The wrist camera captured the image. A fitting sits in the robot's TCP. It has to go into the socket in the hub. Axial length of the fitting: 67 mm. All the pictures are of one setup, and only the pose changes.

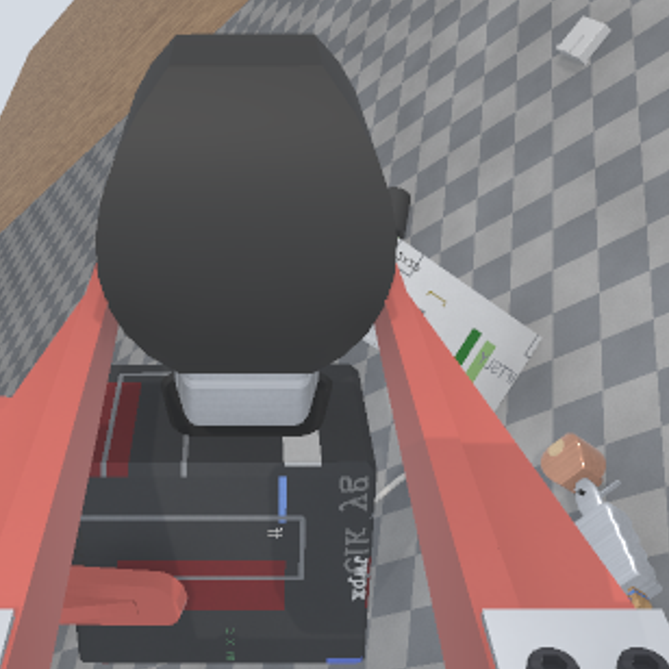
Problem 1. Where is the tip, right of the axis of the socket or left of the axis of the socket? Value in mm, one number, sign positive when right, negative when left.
0
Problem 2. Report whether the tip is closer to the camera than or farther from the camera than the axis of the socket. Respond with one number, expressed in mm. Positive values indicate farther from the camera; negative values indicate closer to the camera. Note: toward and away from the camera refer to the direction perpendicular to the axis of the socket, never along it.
0
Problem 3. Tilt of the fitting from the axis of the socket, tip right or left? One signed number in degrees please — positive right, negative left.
0.0
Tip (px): (246, 401)
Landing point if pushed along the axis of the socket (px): (246, 401)

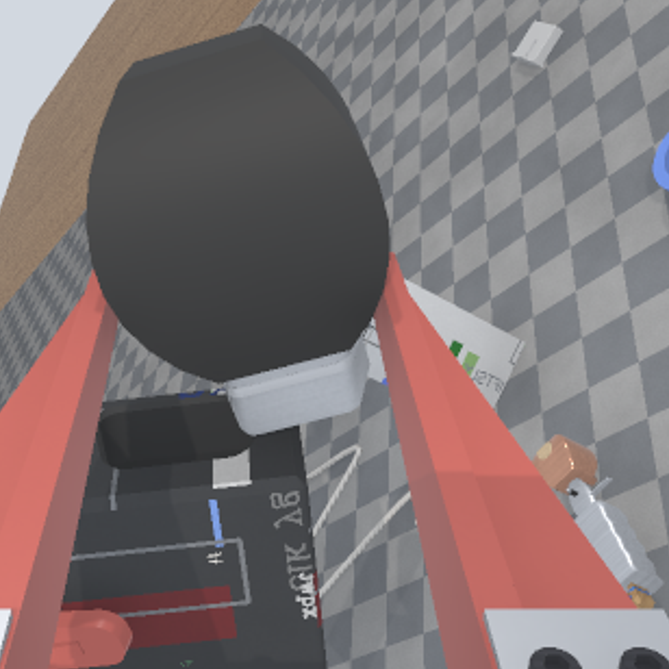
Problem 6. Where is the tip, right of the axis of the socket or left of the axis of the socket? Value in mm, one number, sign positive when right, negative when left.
23
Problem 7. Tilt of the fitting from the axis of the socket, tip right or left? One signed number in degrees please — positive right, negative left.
9.7
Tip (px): (301, 402)
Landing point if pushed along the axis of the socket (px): (302, 416)

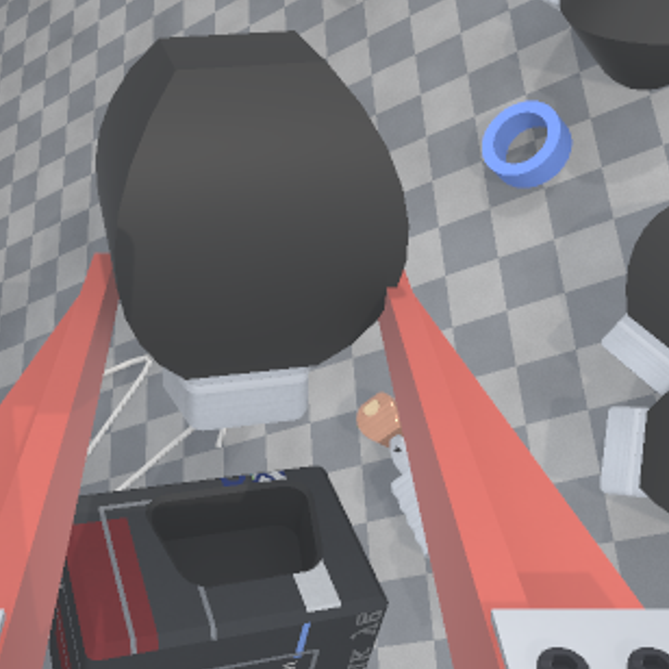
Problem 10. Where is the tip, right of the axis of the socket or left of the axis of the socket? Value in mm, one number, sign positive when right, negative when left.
-5
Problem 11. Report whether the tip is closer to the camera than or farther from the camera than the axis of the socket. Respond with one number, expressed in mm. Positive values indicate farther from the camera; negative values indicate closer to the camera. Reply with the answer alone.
15
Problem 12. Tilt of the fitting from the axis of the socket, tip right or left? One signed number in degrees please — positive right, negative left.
9.2
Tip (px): (241, 401)
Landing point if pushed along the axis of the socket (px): (228, 469)

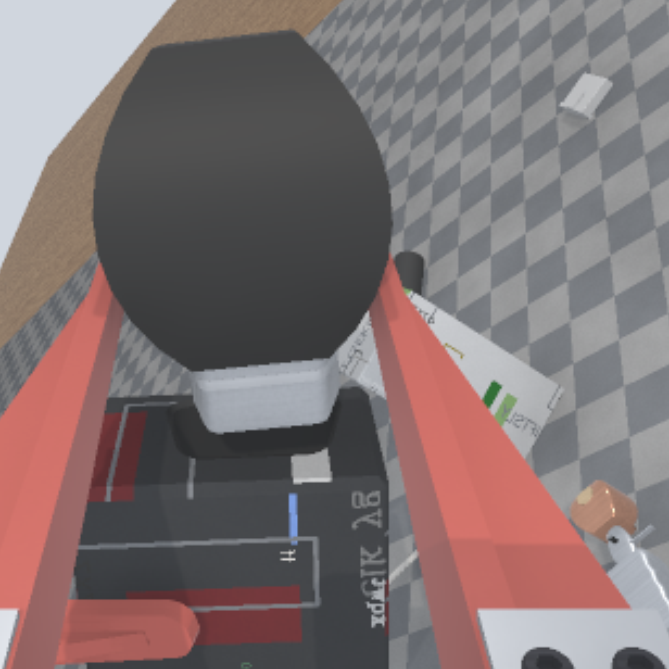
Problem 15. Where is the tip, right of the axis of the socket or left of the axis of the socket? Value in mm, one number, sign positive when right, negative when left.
3
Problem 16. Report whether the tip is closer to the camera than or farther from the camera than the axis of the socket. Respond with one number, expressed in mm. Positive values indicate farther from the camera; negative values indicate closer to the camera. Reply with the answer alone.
-1
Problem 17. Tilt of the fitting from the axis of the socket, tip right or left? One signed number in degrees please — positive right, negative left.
3.4
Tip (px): (267, 411)
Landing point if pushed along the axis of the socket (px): (268, 426)

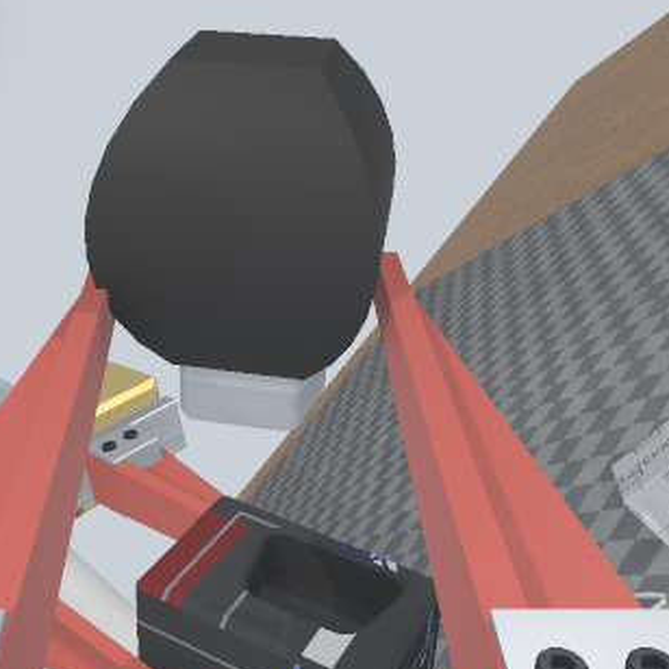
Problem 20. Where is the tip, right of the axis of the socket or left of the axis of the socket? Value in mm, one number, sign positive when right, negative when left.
-16
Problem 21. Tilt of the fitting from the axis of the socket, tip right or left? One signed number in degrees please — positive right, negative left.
0.0
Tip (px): (246, 401)
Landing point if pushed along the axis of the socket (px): (241, 577)
